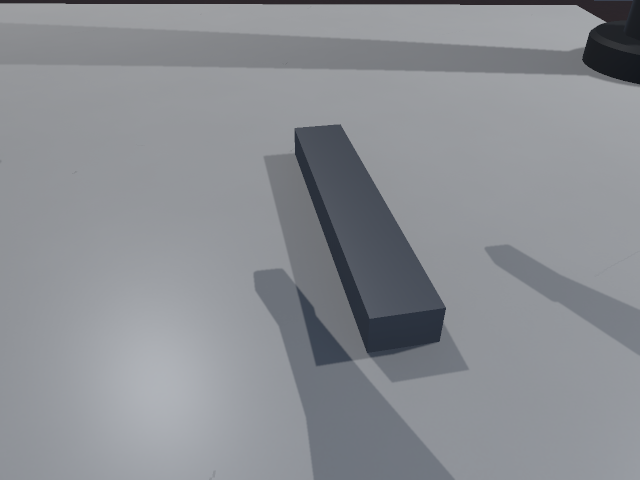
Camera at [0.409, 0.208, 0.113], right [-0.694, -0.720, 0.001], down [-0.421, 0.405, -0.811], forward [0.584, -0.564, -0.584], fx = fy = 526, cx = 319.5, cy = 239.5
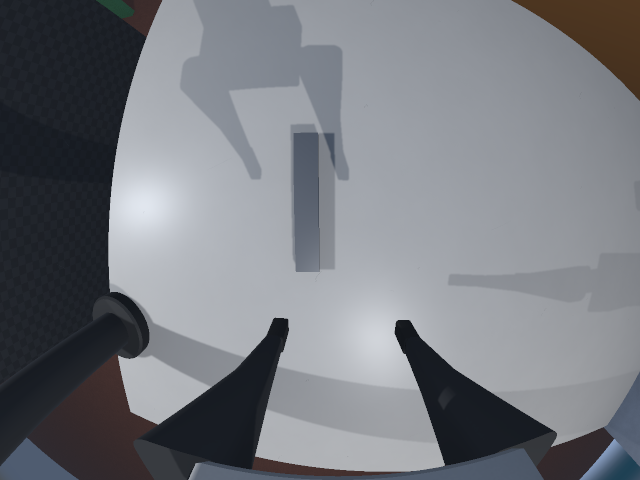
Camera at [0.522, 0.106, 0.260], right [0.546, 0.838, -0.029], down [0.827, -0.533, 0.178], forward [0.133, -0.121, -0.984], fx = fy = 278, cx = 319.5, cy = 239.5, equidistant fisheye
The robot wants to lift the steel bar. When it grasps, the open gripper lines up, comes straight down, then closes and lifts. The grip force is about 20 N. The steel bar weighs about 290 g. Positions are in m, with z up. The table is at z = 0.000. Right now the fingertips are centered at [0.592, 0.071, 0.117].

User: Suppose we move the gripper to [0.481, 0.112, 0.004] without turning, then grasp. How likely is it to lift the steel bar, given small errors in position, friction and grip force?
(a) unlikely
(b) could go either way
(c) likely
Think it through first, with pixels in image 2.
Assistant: Open fingertips: [276, 149] and [343, 149]
Their height above the table: 0.004 m
Way in: clear.
The fingers overlap it by 0.009 m from their tips.
Width at the pads: 0.021 m
Once gripped, the pads press on it head-on.
Weight: about 290 g
Center of mass: [306, 202], 0.050 m horizontally from the middle of where it's gripped
The pads can hold that.
Answer: c

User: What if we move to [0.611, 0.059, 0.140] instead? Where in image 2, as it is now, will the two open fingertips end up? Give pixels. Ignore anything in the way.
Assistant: [286, 381] and [399, 381]

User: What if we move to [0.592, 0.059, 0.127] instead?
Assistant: [267, 343] and [378, 347]
